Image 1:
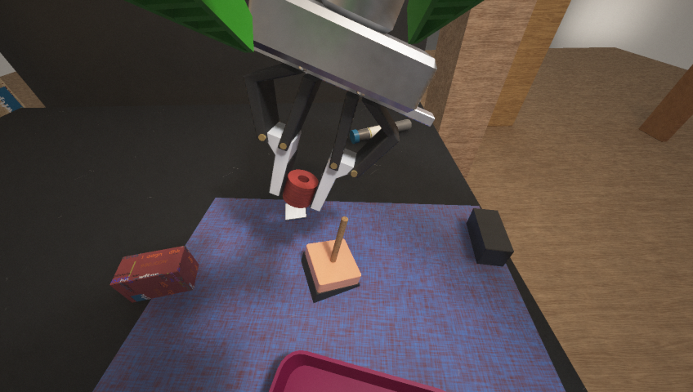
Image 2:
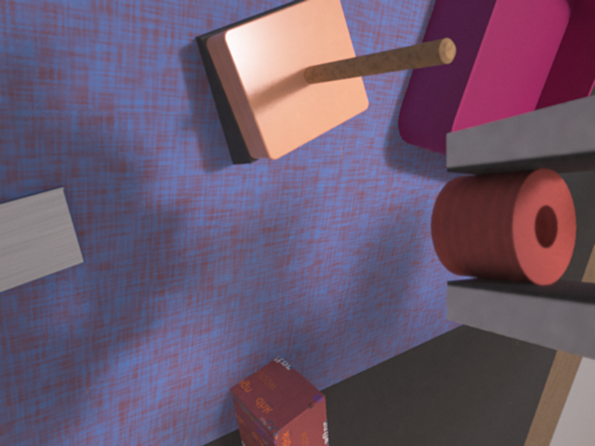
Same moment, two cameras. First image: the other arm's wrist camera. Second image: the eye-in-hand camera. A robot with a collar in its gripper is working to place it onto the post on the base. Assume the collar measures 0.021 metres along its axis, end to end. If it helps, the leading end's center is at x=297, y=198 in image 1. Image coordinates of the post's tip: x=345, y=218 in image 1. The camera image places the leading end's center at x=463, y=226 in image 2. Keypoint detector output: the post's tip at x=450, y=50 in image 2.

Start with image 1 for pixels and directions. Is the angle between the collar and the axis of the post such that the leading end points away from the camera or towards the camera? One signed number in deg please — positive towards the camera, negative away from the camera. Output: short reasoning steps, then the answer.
Leading end at x=297, y=198
20 mm back along its center line: x=303, y=179
If it were straight, that would be at x=299, y=178
The difference has a component of 0.2 px away from the camera
At about 0.73 px/mm, that's 0.2 / 0.73 = 0.3 mm
Its back end leans asin(0.3 / 20) = 1° that way, so its leading end points towards the camera
Answer: 1
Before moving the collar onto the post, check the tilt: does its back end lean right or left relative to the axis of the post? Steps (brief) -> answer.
Leading end at x=297, y=198
20 mm back along its center line: x=303, y=179
If it were straight, that would be at x=299, y=178
The difference has a component of 3.7 px right
At about 1.28 px/mm, that's 3.7 / 1.28 = 2.9 mm
Its back end leans asin(2.9 / 20) = 8° that way, so its leading end points left
Answer: right
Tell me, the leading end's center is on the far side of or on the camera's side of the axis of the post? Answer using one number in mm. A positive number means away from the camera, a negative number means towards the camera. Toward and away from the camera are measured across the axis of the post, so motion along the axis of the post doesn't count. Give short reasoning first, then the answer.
Image 1: leading end at x=297, y=198, post at x=345, y=218
Image 2: leading end at x=463, y=226, post at x=450, y=50
Let g be the gap along the axis, d the offset away from image 1's camera, and s the offset to the right in image 1
s ≈ -43.2 mm
In image 1 it looks 4.7 mm out along the axis: 0.75 g + 0.66 d + 0.09 s = 4.7
In image 2 it looks 0.0 mm out along the axis: 0.79 g - 0.59 d + 0.14 s = 0.0
Solving: g = 9.4 mm, d = 2.3 mm
Answer: 2.3
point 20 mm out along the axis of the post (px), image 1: x=350, y=200
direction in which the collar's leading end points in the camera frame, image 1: [-0.35, 0.75, 0.57]
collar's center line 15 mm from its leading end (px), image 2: x=520, y=226
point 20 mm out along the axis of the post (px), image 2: x=527, y=36
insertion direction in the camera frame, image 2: [-0.58, -0.14, 0.81]
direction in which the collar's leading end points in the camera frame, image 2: [-0.56, 0.00, 0.83]
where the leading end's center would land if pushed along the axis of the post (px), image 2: x=433, y=221
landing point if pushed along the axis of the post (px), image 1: x=296, y=206
